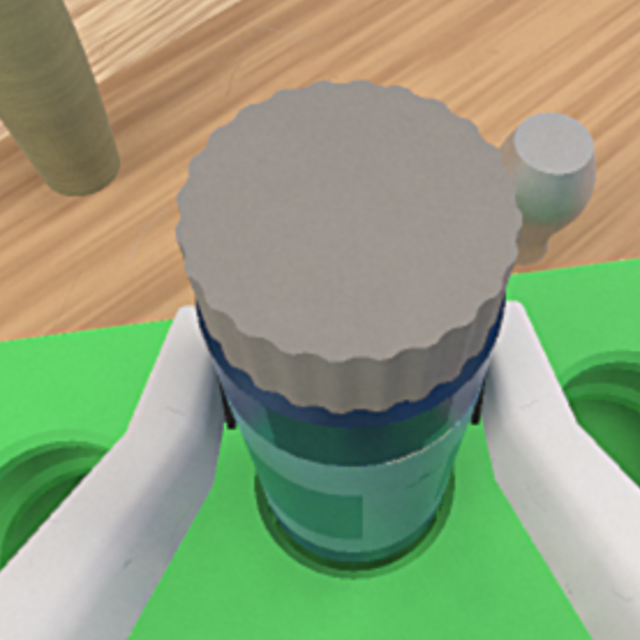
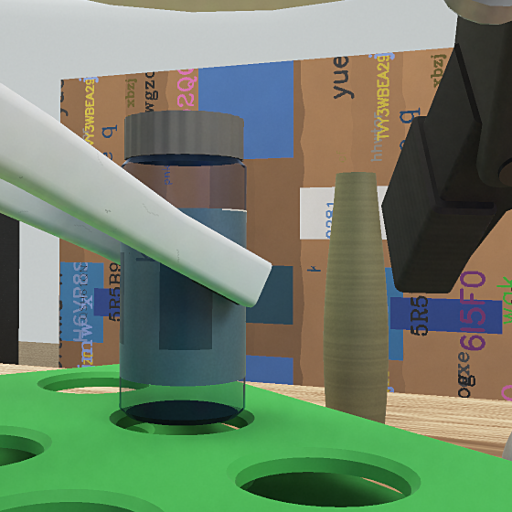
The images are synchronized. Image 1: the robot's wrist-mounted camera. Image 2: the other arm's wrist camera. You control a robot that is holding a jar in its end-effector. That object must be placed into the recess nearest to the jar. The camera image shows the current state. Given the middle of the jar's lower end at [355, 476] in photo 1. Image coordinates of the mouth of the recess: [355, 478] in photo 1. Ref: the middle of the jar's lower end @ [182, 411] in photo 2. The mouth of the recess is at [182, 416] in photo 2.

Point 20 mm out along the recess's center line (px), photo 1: [354, 445]
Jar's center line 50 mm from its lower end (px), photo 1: [353, 369]
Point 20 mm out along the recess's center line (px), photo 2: [182, 348]
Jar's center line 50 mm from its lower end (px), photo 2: [183, 243]
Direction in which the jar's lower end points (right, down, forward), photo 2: [-0.01, 1.00, -0.02]
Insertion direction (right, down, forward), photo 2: [0.00, 1.00, -0.01]
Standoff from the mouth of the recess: 1.4 mm
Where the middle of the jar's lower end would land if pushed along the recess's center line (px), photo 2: [182, 416]
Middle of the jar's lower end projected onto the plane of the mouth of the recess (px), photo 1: [355, 478]
